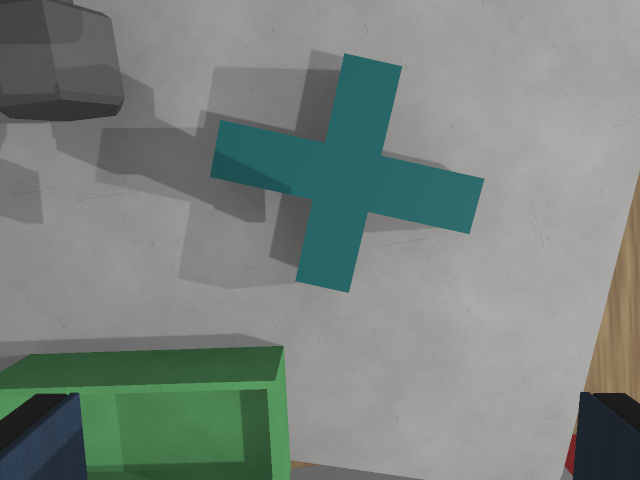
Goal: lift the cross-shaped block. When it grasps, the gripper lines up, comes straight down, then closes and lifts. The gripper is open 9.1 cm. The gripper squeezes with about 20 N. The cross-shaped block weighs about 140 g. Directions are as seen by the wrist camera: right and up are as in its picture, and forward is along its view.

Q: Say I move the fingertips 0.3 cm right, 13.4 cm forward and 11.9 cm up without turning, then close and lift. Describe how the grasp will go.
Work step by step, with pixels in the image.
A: Open fingertips: [238, 83] and [418, 80]
Their height above the table: 0.3 cm
Way in: clear.
The fingers overlap it by 2.6 cm from their tips.
Width at the pads: 2.6 cm
Once gripped, the pads press on it head-on.
Weight: about 140 g
Center of mass: [345, 178], 4.8 cm horizontally from the middle of where it's gripped
The pads can hold that.
Answer: It's held firmly, and lifts cleanly.

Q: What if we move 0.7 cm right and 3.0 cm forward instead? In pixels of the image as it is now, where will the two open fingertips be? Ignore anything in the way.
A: [176, 391] and [531, 391]

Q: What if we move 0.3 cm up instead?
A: [85, 432] and [574, 432]

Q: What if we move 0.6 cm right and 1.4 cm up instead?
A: [115, 375] and [604, 374]
